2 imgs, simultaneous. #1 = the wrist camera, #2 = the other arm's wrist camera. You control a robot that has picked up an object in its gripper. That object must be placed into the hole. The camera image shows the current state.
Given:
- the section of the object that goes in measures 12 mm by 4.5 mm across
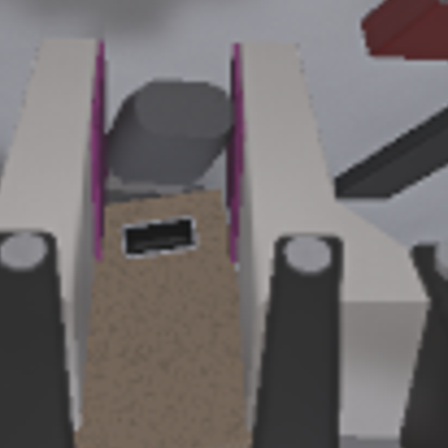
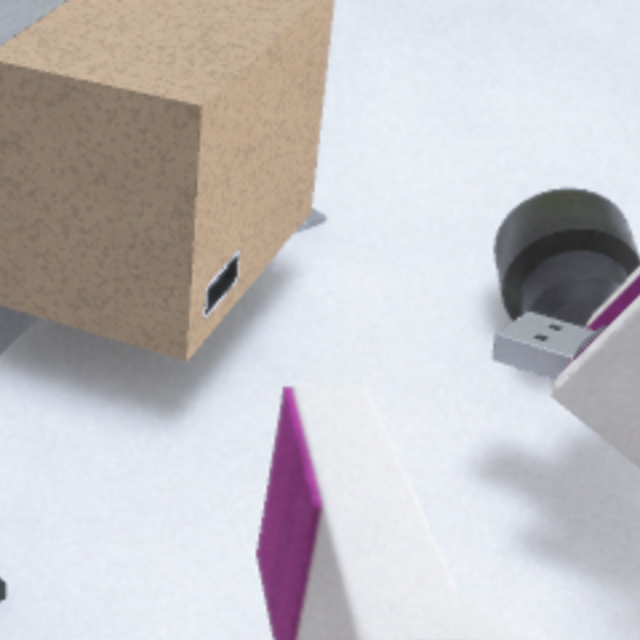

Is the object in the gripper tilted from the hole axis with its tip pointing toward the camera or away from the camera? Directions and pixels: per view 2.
Away
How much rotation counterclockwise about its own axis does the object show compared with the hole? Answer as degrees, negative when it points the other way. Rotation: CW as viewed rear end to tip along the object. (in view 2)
-9
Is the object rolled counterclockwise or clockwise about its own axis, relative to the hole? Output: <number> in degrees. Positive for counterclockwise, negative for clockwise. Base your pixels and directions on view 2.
-9
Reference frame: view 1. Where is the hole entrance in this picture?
(159, 237)
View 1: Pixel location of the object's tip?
(141, 177)
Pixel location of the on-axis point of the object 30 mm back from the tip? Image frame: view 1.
(181, 113)
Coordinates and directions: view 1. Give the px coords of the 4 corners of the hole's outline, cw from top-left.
(123, 228), (190, 218), (195, 245), (127, 256)
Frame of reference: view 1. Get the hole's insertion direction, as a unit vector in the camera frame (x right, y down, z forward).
[-0.02, 0.46, 0.89]
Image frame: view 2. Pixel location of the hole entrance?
(222, 284)
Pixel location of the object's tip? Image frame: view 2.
(509, 335)
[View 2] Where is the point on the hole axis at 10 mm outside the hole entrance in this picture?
(279, 299)
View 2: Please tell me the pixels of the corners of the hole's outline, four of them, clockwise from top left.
(238, 253), (236, 279), (205, 316), (207, 288)
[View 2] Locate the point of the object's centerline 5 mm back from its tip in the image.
(541, 344)
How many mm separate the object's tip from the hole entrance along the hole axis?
45.7 mm
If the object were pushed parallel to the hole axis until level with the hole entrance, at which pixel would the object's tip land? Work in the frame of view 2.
(230, 260)
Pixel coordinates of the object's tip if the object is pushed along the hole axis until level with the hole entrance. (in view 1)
(145, 254)
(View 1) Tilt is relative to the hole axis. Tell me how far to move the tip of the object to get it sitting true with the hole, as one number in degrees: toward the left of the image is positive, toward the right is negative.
-11°
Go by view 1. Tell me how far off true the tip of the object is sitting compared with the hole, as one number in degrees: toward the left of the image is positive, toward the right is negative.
11°
